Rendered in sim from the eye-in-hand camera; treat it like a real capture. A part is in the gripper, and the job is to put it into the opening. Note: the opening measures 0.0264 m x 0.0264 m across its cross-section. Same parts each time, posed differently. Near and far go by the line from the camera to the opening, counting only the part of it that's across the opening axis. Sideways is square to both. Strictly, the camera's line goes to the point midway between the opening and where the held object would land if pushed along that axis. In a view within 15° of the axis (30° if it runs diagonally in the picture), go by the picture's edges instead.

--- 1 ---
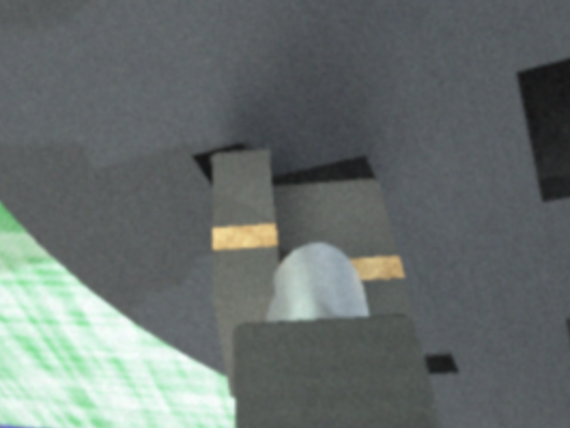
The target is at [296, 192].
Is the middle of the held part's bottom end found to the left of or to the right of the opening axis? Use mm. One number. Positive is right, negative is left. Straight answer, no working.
0

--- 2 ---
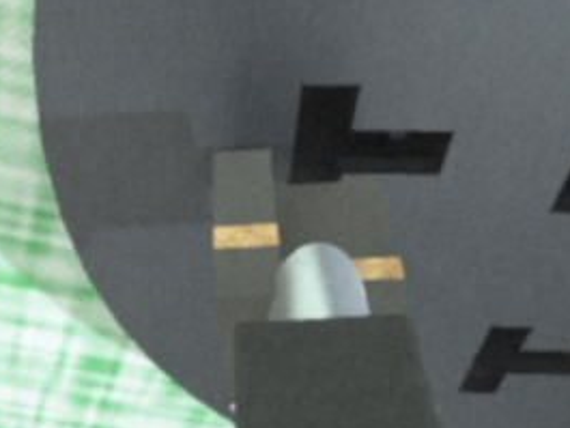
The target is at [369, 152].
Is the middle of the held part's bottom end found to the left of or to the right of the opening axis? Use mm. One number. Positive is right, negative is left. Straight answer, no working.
-13

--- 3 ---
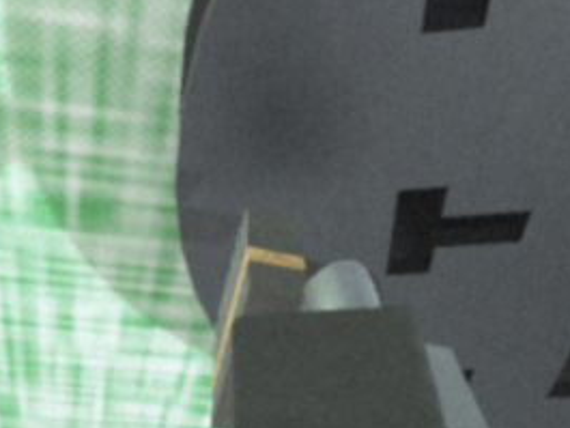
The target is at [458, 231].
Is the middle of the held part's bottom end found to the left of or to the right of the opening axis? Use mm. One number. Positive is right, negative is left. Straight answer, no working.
-30

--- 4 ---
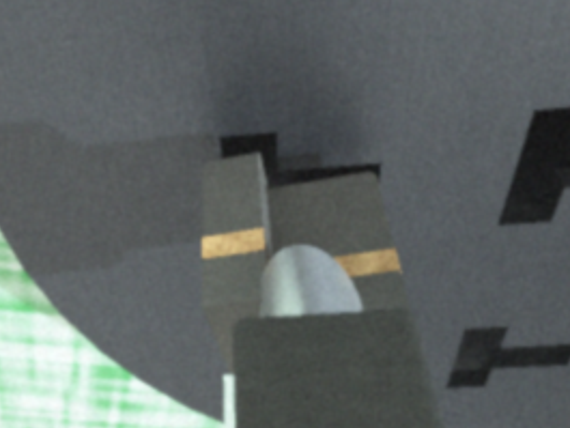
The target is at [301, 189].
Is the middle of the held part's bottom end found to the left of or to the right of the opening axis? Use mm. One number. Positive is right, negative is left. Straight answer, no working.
-1

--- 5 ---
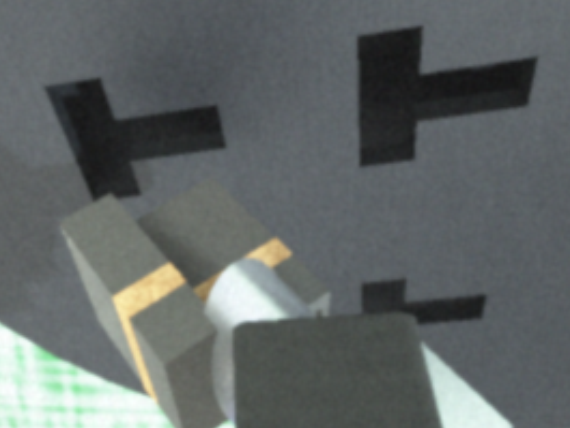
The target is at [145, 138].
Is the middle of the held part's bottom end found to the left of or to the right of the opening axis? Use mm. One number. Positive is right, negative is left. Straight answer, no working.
2

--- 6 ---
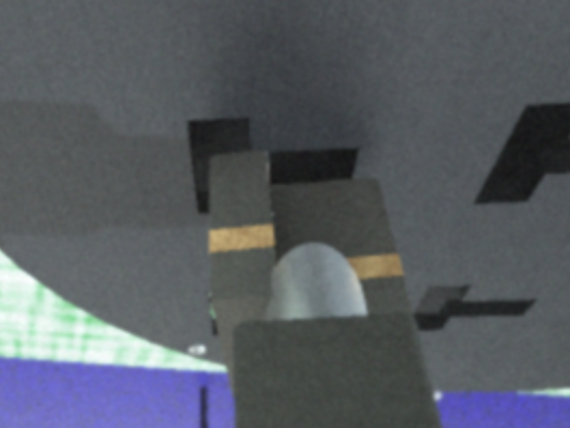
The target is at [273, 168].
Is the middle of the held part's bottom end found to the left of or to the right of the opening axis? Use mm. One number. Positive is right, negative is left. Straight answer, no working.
3

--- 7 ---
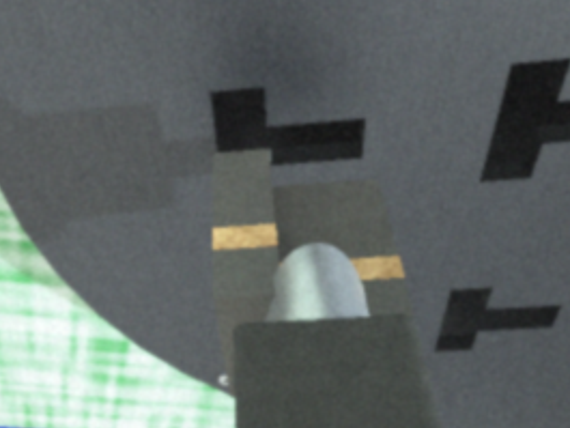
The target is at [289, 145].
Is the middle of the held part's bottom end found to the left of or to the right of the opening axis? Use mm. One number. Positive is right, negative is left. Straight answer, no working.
0

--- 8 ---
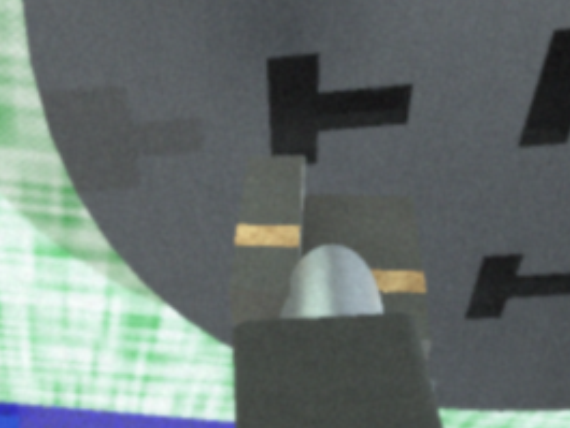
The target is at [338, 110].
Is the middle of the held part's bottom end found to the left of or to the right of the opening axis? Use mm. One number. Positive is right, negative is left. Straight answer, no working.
-5
